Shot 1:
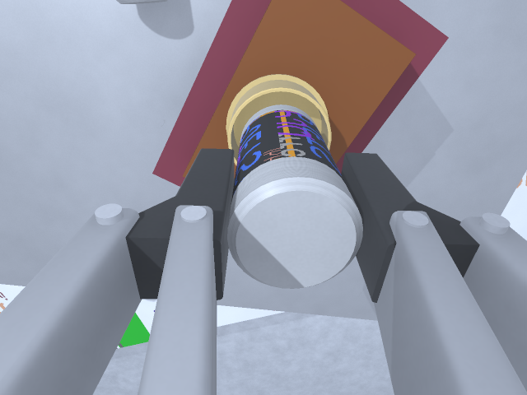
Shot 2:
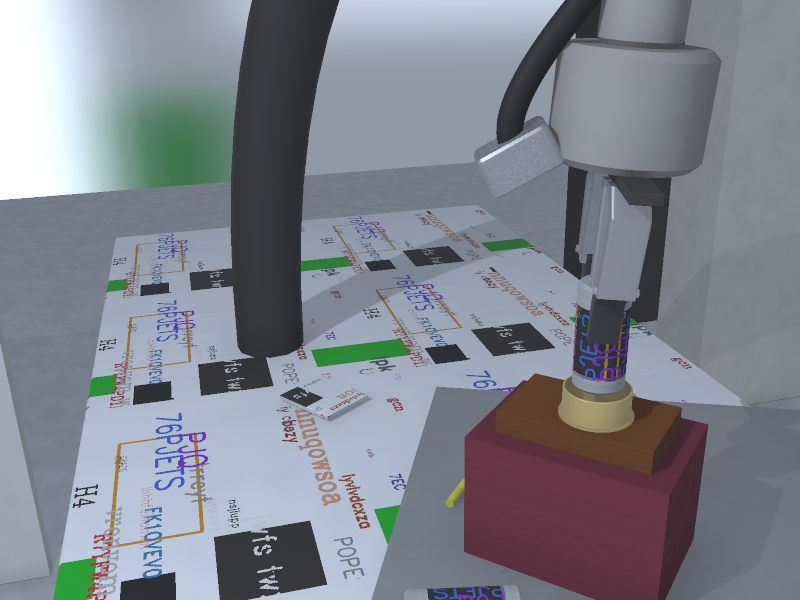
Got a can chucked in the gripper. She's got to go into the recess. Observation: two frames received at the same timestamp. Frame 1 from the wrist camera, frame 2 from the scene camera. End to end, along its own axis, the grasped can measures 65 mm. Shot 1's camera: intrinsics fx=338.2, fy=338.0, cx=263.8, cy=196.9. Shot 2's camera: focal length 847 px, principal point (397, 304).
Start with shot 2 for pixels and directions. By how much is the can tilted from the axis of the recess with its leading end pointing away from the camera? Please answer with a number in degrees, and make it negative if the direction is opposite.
0
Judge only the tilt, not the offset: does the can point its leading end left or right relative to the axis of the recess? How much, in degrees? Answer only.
0°
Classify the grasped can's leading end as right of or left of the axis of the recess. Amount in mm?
0 mm
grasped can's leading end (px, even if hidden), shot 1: (279, 142)
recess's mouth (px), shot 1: (279, 141)
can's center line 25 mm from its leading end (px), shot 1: (284, 169)
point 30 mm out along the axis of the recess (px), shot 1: (284, 173)
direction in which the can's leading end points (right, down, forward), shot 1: [-0.01, -0.48, 0.88]
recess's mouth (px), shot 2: (597, 386)
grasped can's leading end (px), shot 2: (598, 384)
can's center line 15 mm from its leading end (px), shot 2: (599, 361)
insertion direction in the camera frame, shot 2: [0.02, 0.93, 0.37]
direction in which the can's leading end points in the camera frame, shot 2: [0.02, 0.93, 0.37]
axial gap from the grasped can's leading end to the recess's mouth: 1 mm
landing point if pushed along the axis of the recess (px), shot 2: (597, 386)
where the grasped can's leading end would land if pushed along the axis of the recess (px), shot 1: (279, 141)
